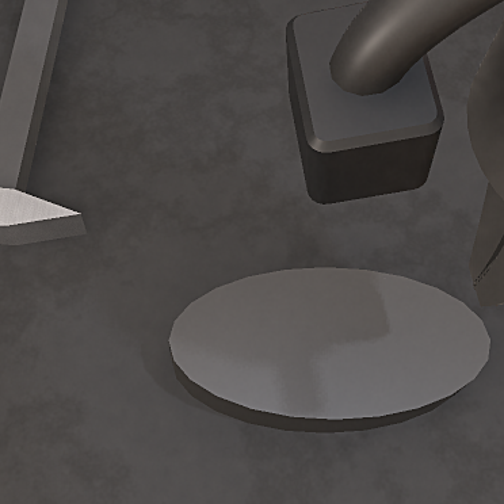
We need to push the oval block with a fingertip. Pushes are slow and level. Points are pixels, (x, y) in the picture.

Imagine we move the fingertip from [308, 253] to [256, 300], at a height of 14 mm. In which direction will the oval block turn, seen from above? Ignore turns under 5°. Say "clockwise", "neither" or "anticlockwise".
anticlockwise
